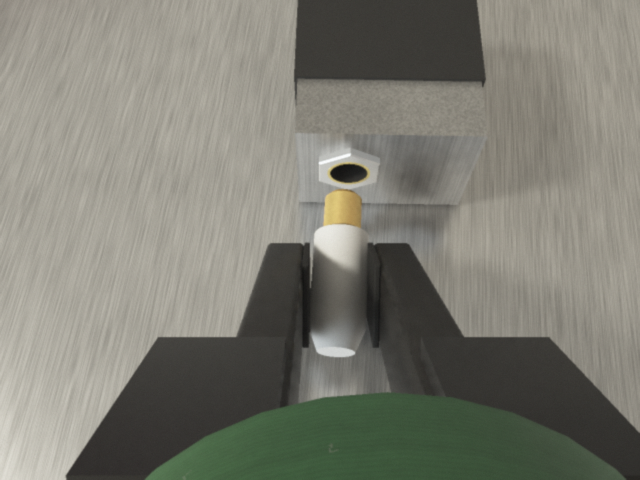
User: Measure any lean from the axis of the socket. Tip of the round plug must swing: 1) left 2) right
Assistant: 1
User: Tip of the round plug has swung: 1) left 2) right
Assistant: 2
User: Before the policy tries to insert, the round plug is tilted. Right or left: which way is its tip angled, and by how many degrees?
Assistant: Right, 2 degrees
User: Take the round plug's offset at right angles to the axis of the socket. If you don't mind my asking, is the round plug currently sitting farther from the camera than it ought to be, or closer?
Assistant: closer
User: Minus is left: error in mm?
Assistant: -2 mm
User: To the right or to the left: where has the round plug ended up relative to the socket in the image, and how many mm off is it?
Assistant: To the left, 2 mm
